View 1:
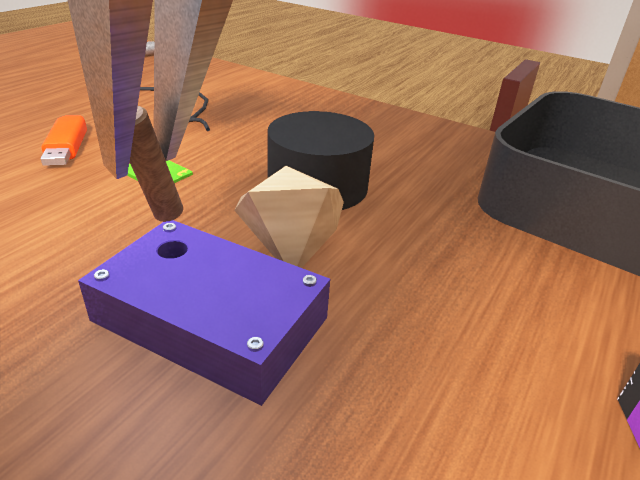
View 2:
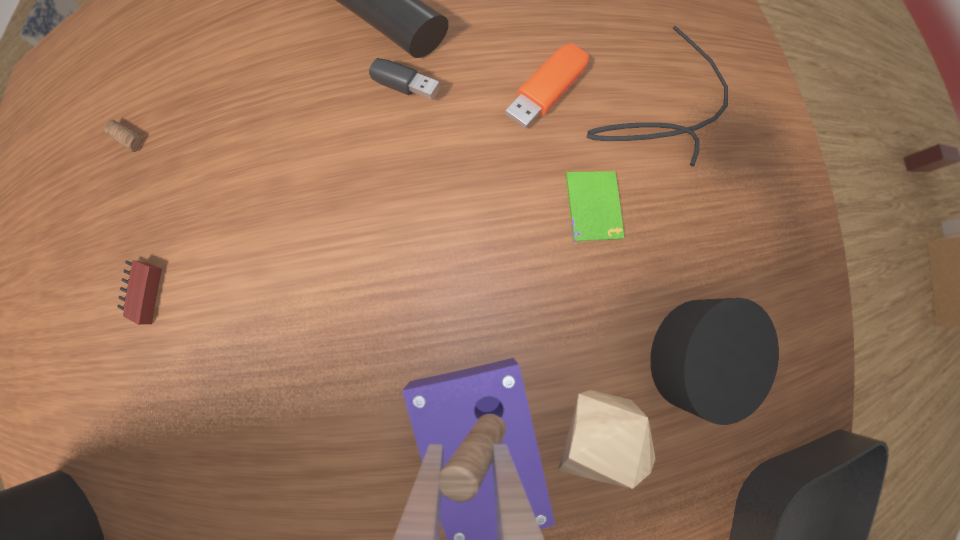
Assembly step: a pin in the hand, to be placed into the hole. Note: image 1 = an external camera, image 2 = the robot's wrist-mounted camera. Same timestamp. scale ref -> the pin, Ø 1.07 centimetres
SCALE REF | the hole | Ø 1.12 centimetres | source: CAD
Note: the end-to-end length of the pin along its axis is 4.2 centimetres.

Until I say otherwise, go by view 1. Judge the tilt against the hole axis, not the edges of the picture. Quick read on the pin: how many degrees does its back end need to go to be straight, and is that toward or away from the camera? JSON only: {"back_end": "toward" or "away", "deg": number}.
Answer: {"back_end": "away", "deg": 11}
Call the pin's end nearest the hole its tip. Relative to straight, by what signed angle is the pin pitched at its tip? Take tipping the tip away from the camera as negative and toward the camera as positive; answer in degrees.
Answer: -11°
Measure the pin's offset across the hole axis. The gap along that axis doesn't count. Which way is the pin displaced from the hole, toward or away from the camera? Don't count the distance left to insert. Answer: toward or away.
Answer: toward
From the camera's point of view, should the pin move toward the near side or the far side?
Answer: Toward the far side.
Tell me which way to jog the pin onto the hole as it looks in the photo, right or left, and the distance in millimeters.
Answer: Left, 0.6 millimeters
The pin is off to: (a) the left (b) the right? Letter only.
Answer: b
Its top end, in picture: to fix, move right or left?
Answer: right
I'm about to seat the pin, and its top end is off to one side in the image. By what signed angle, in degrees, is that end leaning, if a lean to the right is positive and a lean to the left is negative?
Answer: -11°
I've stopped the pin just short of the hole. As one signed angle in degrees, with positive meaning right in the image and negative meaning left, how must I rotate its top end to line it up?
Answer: 11°
